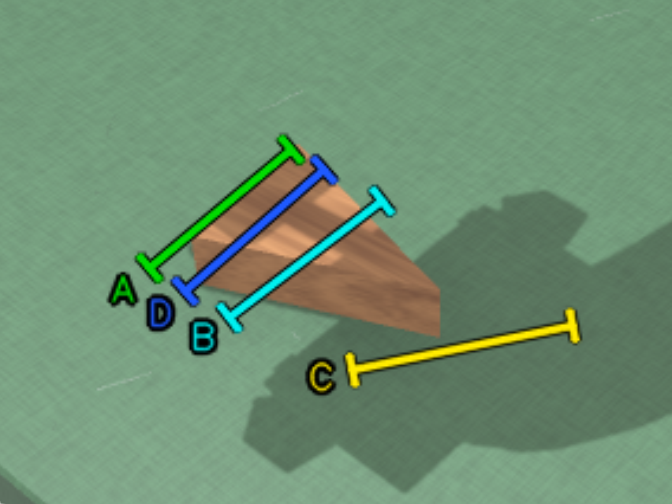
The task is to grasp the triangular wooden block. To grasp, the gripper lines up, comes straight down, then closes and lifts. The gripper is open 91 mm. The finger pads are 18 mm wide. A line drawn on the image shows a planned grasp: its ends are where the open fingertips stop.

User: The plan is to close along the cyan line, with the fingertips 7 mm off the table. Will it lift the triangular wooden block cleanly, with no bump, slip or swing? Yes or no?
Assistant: Yes
